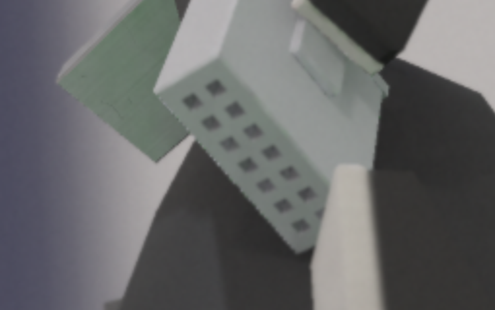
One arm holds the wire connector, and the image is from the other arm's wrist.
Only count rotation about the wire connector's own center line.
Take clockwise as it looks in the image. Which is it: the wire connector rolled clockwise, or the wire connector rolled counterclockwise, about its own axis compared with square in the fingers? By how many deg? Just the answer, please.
Clockwise, 10 degrees
